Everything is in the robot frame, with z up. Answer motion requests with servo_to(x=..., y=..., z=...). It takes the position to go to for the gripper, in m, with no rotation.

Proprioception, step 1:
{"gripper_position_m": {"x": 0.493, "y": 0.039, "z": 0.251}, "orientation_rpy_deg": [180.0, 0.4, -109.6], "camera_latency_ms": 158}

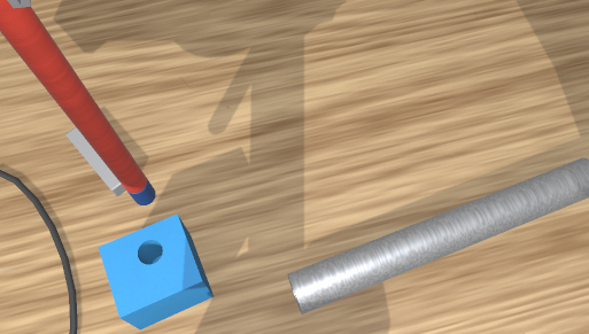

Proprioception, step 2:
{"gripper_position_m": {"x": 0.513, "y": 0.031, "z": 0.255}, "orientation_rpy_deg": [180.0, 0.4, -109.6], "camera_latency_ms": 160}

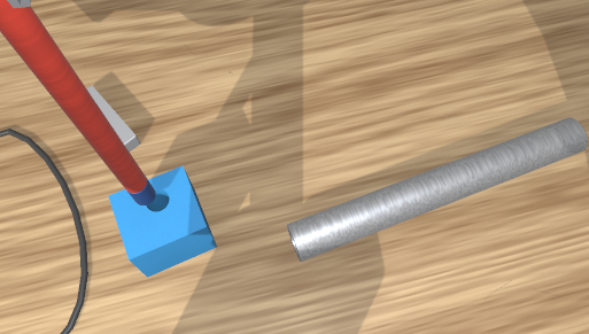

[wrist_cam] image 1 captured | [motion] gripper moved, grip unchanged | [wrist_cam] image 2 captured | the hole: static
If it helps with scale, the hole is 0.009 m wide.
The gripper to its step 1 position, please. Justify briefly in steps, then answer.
Now at {"x": 0.513, "y": 0.031, "z": 0.255}
Move by {"x": -0.020, "y": 0.008, "z": -0.004}
x: 0.513 - 0.020 = 0.493
y: 0.031 + 0.008 = 0.039
z: 0.255 - 0.004 = 0.251
=> servo_to(x=0.493, y=0.039, z=0.251)

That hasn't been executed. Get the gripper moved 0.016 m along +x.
servo_to(x=0.529, y=0.031, z=0.255)
